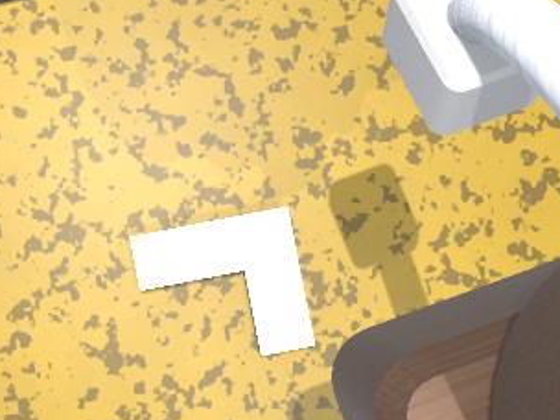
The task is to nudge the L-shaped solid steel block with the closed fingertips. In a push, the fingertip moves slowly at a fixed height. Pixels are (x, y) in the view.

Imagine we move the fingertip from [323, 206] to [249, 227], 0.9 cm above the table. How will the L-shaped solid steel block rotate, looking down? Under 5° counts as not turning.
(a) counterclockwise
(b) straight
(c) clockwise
a
